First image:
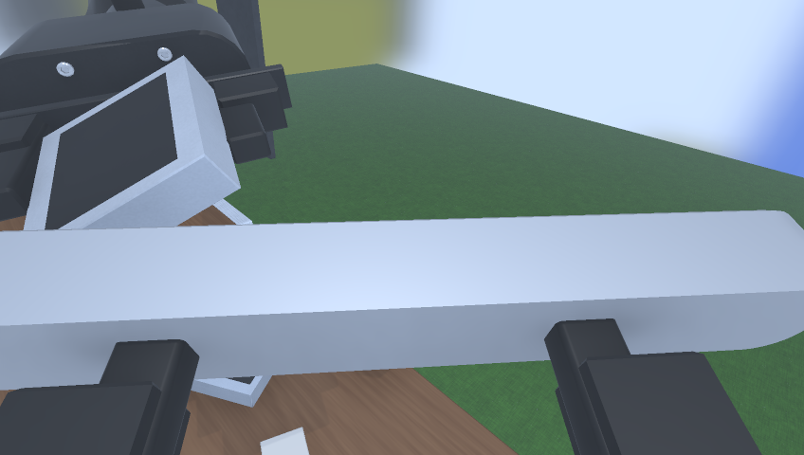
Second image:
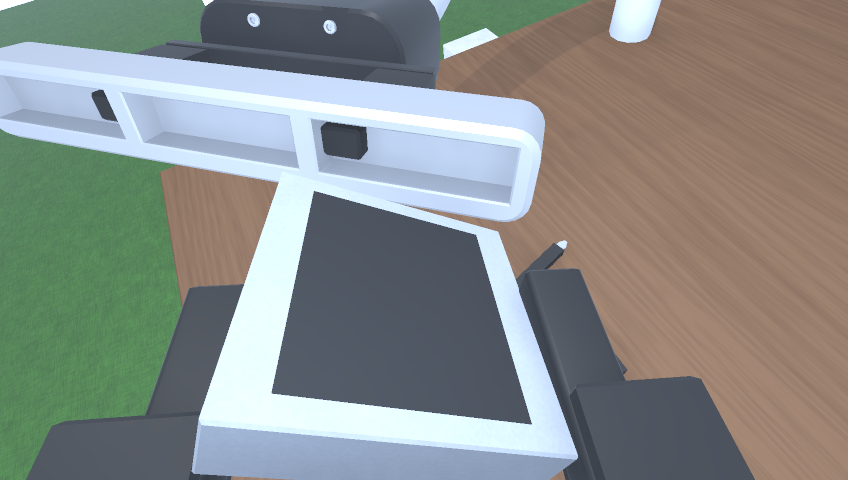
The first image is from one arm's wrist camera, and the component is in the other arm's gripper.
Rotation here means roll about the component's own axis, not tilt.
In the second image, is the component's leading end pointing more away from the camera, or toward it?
away

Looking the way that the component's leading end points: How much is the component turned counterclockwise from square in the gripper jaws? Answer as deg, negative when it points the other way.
-21
